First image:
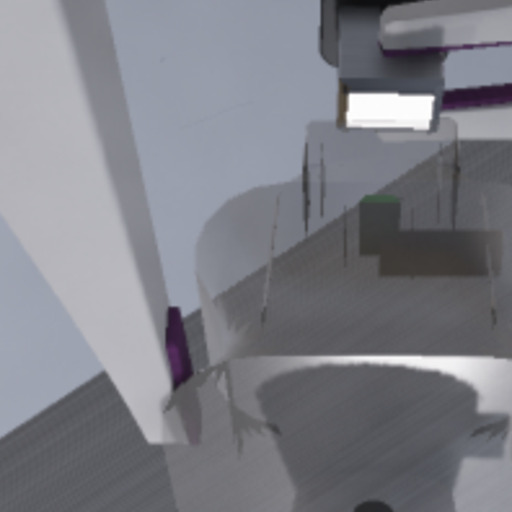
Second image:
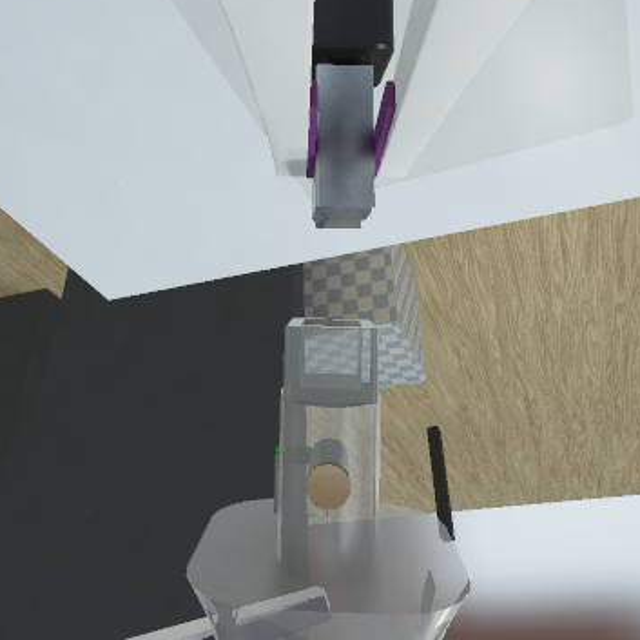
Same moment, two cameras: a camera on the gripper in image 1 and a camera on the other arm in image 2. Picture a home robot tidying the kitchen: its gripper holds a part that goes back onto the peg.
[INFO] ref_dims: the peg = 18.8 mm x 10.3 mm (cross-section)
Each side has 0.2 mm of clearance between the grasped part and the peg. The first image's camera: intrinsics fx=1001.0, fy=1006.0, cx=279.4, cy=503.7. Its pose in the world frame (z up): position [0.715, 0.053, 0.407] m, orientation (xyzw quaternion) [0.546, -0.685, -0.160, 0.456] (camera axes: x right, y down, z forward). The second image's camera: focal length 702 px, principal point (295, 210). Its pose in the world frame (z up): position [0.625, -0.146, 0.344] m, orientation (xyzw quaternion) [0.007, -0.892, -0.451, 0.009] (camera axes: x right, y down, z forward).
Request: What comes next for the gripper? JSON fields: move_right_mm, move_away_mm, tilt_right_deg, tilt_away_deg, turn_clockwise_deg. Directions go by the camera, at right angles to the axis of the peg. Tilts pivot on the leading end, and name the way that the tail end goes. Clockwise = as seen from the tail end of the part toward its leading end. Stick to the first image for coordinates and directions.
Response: {"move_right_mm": 1.9, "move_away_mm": 2.0, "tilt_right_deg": 2, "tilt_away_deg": 1, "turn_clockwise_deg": 4}

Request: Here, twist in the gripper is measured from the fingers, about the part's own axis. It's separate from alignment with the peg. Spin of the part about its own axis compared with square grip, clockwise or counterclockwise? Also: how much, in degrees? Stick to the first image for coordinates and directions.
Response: 4 degrees counterclockwise
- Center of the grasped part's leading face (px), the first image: (380, 162)
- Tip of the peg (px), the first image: (389, 111)
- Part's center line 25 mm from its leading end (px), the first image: (378, 256)
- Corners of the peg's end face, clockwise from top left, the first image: (342, 87), (441, 89), (435, 134), (340, 132)
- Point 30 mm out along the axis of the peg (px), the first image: (393, 216)
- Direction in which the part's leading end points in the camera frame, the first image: [0.07, -0.78, 0.62]
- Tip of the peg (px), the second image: (341, 224)
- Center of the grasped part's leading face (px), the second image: (331, 322)
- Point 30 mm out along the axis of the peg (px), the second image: (342, 390)
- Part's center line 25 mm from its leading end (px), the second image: (329, 461)
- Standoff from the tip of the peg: 18 mm
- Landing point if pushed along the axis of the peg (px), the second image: (331, 225)
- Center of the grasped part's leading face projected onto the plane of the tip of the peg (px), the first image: (378, 102)

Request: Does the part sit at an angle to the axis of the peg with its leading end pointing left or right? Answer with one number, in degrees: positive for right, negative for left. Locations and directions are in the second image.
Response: 1
